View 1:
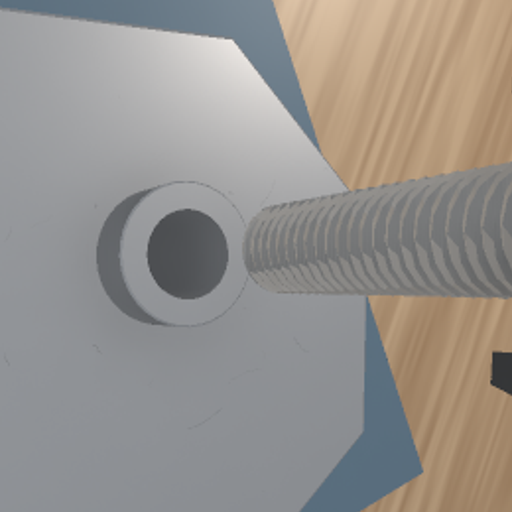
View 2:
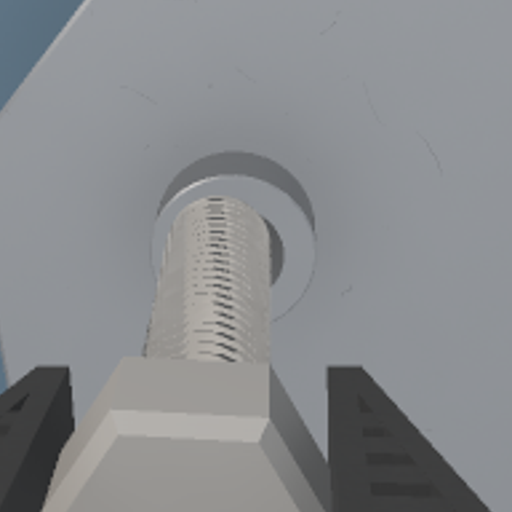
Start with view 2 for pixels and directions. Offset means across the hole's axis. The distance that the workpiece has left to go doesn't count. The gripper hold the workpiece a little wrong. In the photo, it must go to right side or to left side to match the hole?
Right side
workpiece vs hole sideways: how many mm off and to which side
2.3 mm, left
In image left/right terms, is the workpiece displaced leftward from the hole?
Yes
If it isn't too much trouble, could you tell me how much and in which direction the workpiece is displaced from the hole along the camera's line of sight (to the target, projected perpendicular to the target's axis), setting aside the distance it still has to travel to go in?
9.0 mm toward the camera
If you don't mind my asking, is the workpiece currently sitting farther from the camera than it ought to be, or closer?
closer
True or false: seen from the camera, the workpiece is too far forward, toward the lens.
True
